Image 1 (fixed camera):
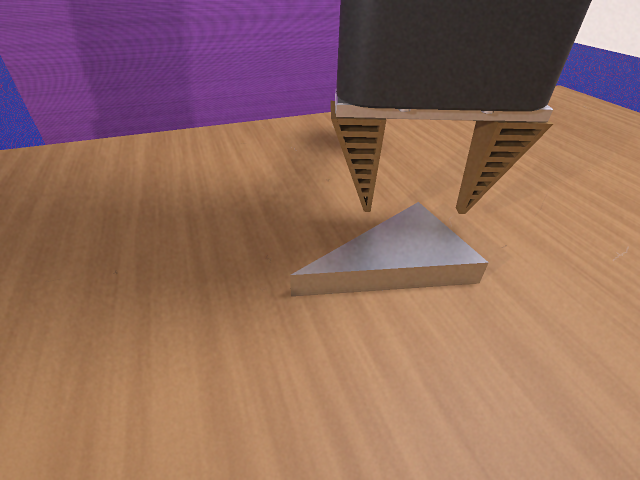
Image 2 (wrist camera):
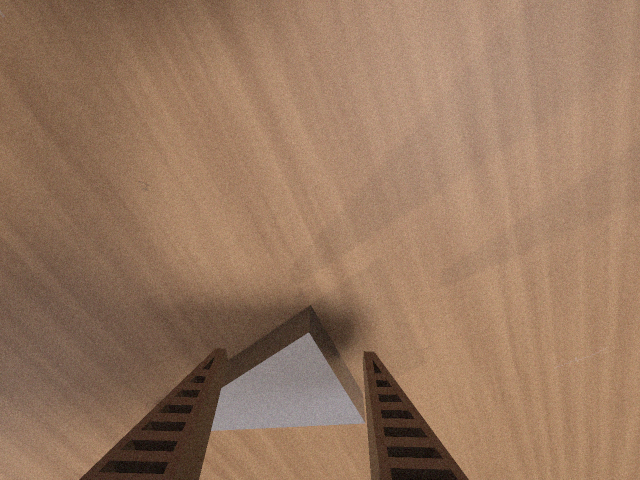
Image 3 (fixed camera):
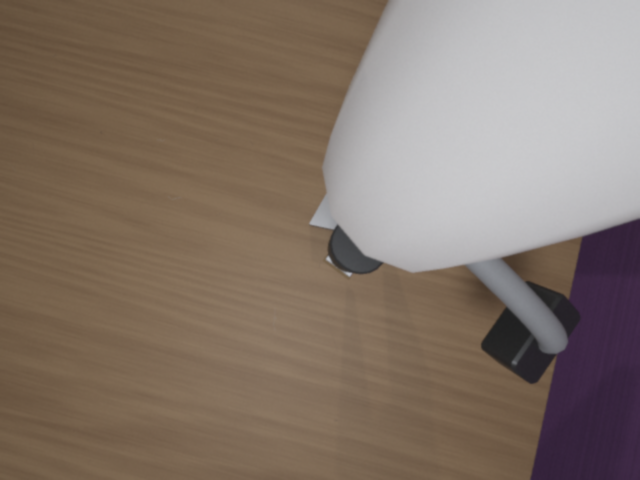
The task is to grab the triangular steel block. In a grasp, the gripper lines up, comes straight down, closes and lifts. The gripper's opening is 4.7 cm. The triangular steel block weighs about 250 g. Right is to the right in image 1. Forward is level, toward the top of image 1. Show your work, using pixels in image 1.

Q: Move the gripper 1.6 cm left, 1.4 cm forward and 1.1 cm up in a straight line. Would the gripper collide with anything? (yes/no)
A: Path of the gripper's tip: [413, 209] to [383, 177]
Height above the table: 1.5 cm to 2.7 cm
Nothing is in the way.
Answer: no
